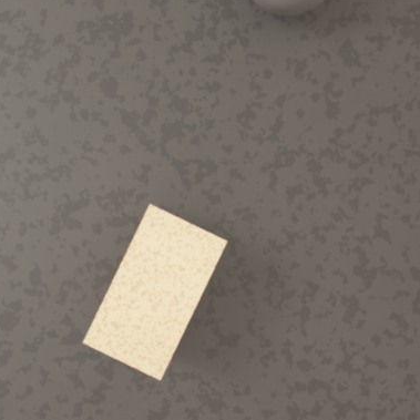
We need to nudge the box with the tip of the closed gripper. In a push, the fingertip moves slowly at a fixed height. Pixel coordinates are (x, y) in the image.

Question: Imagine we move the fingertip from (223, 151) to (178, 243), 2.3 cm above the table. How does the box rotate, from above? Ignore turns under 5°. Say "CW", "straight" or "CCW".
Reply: straight
